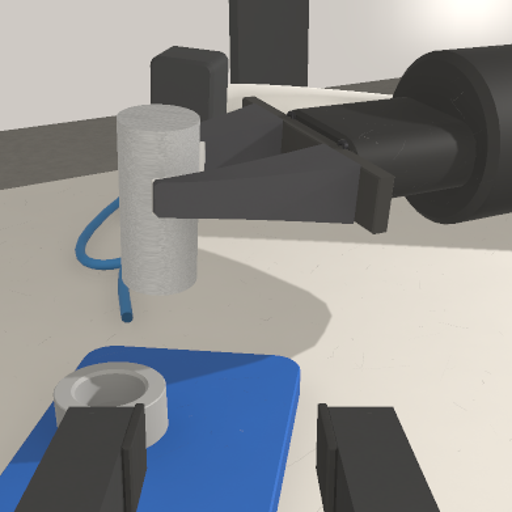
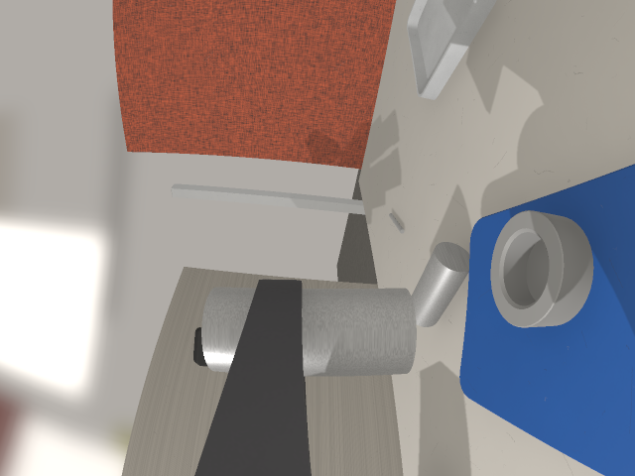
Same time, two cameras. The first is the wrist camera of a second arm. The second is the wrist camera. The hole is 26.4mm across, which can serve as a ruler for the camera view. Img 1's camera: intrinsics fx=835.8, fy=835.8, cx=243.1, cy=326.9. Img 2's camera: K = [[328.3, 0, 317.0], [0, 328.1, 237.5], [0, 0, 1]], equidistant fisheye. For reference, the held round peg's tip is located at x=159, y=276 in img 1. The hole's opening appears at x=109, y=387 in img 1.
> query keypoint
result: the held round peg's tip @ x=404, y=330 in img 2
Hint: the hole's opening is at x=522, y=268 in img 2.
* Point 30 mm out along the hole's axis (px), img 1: x=102, y=314
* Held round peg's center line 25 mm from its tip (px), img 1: x=159, y=210
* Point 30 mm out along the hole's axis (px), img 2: x=452, y=263
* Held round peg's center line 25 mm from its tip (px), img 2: x=320, y=332
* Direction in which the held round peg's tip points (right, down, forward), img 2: [1.00, 0.00, -0.02]
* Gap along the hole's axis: 45.2 mm
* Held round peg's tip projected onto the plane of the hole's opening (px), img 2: x=520, y=329
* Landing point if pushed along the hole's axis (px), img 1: x=166, y=389
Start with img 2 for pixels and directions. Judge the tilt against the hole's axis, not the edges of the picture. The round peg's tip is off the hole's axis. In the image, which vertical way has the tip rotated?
Up
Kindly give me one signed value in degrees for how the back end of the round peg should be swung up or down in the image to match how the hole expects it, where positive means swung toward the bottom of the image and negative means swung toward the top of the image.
-4°
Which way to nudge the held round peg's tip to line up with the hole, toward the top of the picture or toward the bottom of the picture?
Up
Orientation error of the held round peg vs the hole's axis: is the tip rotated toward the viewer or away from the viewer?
Toward
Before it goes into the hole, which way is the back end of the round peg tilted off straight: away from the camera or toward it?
The back end is tilted 6° away from the camera.
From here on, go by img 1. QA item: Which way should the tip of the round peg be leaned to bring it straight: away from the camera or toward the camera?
The tip should be leaned 7° toward the camera.
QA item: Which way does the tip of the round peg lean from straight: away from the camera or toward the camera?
The tip leans 7° away from the camera.
